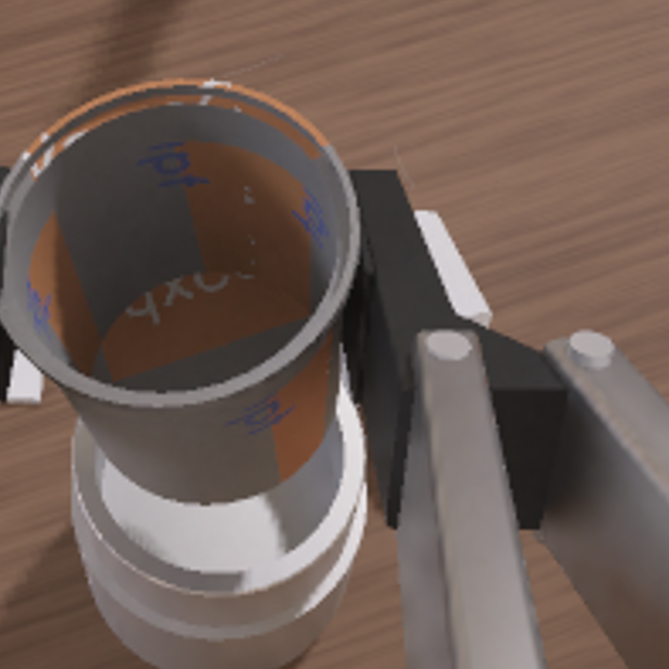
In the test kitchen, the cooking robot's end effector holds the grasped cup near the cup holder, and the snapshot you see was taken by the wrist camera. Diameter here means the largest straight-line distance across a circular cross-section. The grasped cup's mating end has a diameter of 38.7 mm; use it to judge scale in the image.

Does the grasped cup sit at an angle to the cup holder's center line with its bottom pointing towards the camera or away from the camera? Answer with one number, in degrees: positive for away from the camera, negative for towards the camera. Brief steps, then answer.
Bottom at (211, 381)
30 mm back along its center line: (185, 289)
If it were straight, that would be at (211, 284)
The difference has a component of 4.2 px towards the camera
At about 6.67 px/mm, that's 4.2 / 6.67 = 0.6 mm
Its upper end leans asin(0.6 / 30) = 1° that way, so its bottom points away from the camera
=> 1
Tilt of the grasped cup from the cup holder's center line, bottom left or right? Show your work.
Bottom at (211, 381)
30 mm back along its center line: (185, 289)
If it were straight, that would be at (211, 284)
The difference has a component of 25.3 px left
At about 7.63 px/mm, that's 25.3 / 7.63 = 3.3 mm
Its upper end leans asin(3.3 / 30) = 6° that way, so its bottom points right
=> right
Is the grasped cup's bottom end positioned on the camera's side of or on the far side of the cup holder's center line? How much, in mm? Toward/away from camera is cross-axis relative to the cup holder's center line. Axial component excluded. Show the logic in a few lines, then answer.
Bottom at (211, 381), cup holder at (219, 449)
Gap along the axis ≈ 20.7 mm
Pushed straight in, it lands at (211, 435)
Its miss has a component of 14.0 px away from the camera
Scale that way ≈ 5.69 px/mm
Offset = 14.0 / 5.69 = 2.5 mm
=> 2.5 mm to the far side
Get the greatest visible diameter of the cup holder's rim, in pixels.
251
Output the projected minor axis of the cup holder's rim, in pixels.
234
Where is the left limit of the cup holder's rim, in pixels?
(93, 448)
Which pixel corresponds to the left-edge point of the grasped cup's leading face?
(85, 386)
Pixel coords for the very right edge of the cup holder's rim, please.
(344, 449)
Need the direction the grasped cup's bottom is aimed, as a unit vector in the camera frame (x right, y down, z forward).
[0.11, 0.49, 0.87]
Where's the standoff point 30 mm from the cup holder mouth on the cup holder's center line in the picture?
(220, 370)
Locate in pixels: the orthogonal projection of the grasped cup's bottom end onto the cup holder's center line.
(219, 396)
